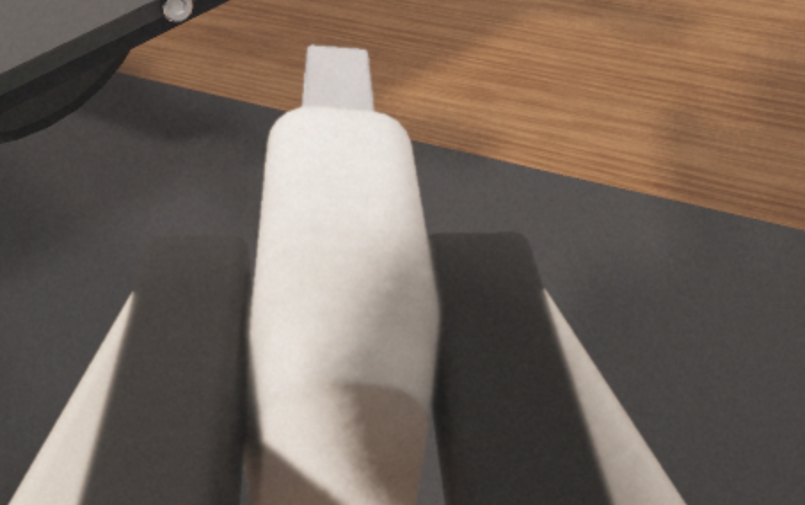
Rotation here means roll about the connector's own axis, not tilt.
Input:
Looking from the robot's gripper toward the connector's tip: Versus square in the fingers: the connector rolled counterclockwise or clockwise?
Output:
Clockwise
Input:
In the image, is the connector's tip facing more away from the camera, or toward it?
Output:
Away
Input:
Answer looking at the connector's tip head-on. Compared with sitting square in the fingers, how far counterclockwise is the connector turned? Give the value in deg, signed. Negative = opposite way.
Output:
6.4
